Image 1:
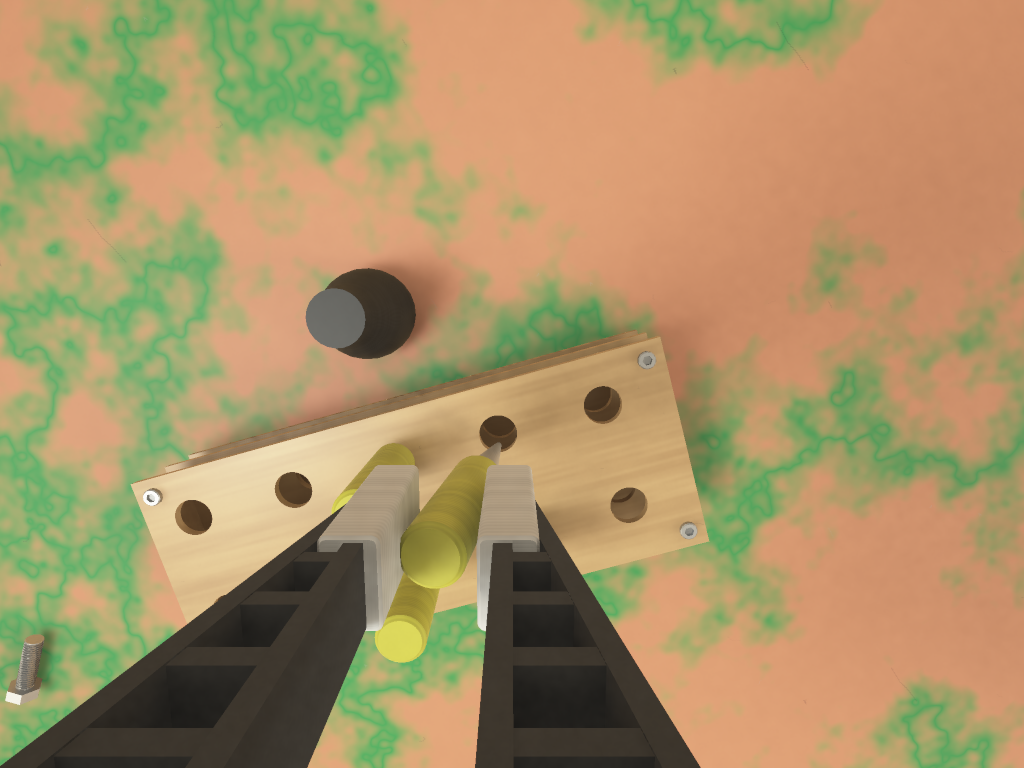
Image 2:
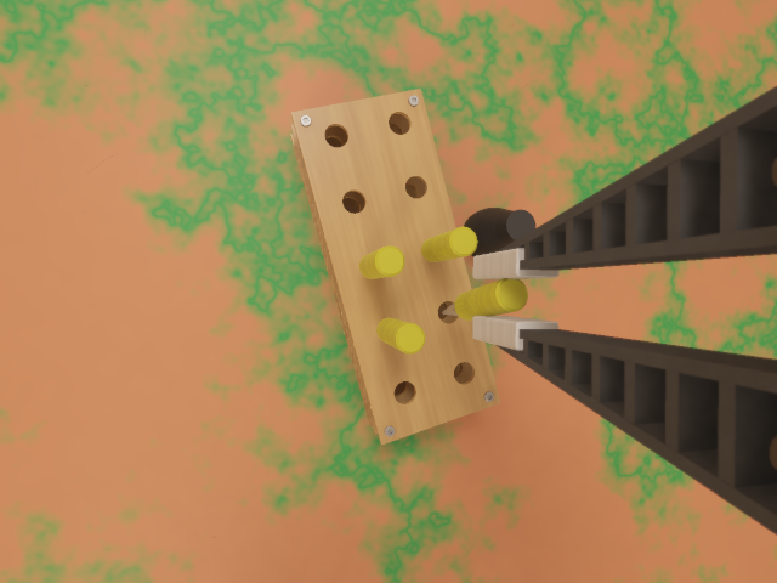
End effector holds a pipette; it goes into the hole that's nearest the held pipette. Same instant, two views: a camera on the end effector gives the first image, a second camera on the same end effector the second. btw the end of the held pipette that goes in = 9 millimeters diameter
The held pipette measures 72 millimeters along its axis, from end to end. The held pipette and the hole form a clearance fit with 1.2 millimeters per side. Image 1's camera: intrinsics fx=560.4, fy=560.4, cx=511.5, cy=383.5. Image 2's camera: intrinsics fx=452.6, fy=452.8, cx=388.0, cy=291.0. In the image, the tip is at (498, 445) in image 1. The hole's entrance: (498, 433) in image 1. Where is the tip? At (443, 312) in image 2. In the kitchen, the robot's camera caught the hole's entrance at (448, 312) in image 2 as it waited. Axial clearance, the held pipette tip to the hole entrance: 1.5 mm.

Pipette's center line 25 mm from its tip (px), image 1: (482, 471)

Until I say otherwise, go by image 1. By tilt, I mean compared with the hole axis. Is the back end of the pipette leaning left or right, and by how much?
Left, 8°
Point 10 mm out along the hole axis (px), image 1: (497, 442)

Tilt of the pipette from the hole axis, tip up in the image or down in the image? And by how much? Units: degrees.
0°
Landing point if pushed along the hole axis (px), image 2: (442, 312)
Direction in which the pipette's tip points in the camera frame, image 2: [-0.21, 0.14, 0.97]
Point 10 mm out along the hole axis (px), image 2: (455, 313)
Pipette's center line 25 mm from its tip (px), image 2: (462, 307)

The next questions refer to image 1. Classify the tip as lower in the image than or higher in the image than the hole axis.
Lower

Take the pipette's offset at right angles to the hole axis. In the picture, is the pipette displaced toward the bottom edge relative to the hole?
Yes
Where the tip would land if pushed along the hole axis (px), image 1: (498, 443)

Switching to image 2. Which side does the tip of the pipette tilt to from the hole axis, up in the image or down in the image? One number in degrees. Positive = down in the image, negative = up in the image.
8

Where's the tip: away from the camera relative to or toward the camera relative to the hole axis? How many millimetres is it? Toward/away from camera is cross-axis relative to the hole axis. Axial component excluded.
3.0 mm toward

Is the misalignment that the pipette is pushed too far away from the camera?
No
